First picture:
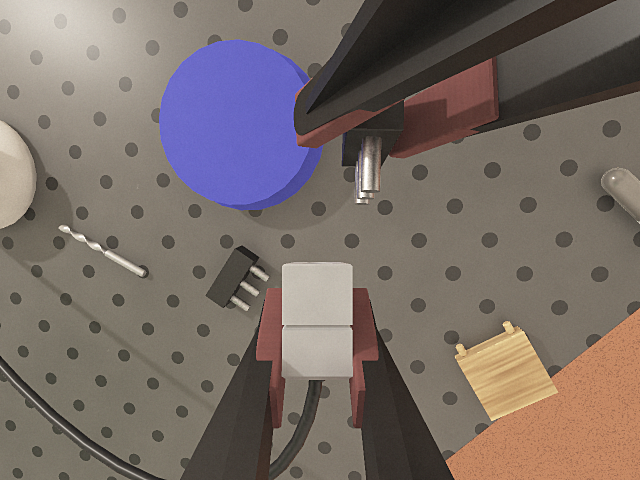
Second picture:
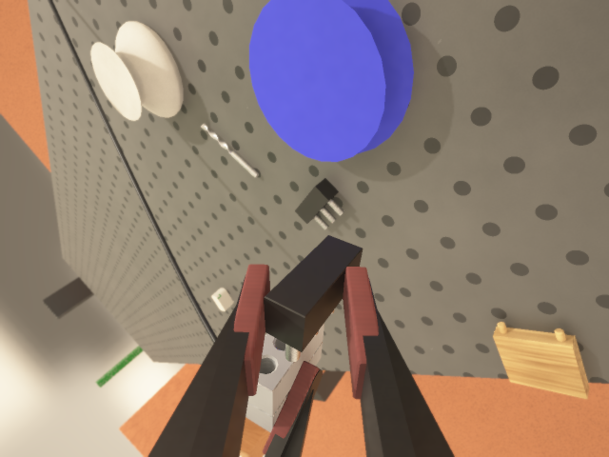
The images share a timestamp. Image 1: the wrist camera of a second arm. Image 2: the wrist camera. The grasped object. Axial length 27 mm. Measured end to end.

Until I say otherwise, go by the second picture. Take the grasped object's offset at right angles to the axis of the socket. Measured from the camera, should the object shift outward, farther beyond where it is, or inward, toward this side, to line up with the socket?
Outward

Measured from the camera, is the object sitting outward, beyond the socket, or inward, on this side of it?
Inward

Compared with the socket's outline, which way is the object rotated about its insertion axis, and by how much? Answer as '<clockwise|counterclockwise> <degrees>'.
clockwise 2

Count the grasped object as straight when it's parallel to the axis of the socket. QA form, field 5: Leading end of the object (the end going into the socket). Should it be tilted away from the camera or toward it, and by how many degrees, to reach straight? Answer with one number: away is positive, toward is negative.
-2°

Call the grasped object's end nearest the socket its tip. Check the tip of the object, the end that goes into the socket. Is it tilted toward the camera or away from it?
Away from it

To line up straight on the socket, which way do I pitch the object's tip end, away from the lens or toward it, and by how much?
Toward the lens, 2°

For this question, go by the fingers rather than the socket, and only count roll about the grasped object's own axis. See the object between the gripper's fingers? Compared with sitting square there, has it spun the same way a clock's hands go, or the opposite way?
It has spun the same way as a clock's hands, by 30°.

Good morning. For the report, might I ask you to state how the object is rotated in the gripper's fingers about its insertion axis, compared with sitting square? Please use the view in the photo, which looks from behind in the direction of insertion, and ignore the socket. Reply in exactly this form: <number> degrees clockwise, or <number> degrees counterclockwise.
30 degrees clockwise

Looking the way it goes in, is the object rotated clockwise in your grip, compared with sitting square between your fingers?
Yes

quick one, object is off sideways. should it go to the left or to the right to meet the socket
to the left

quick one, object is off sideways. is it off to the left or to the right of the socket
to the right
